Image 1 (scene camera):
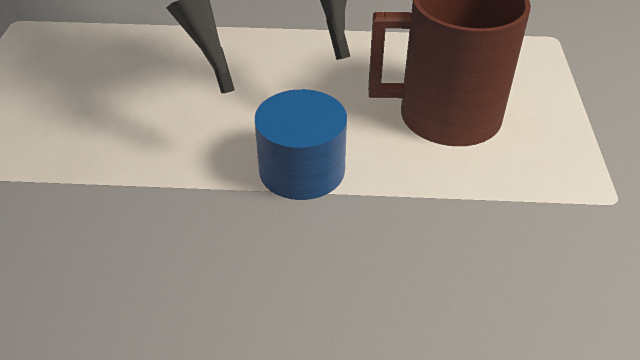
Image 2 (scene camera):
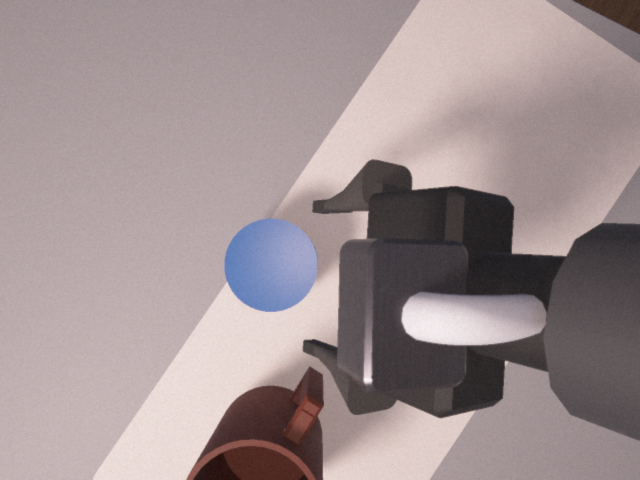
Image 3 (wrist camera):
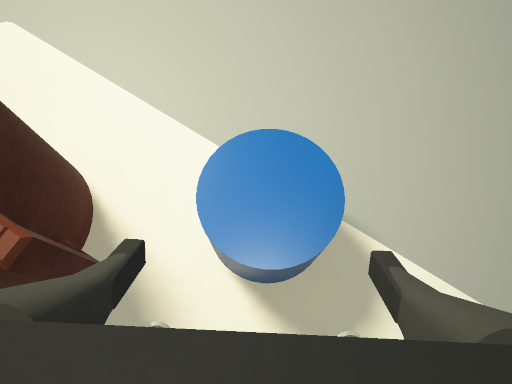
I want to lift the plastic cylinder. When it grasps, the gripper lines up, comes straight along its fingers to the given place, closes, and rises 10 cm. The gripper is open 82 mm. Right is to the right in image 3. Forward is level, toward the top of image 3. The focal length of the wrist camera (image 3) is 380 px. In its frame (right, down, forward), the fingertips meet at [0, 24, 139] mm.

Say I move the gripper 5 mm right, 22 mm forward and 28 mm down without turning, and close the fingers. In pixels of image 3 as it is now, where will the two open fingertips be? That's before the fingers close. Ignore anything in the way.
[177, 215] and [357, 223]

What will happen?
It's held firmly, and lifts cleanly.

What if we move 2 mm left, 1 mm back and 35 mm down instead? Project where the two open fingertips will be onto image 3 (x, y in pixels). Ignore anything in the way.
[162, 269] and [343, 277]

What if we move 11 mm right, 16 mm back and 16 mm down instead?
[180, 300] and [389, 311]

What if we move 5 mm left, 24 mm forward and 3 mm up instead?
[137, 188] and [352, 197]

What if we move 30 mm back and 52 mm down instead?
[168, 337] and [344, 345]

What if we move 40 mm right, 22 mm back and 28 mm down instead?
[253, 317] and [449, 327]

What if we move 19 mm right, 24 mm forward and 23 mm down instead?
[207, 208] and [391, 216]
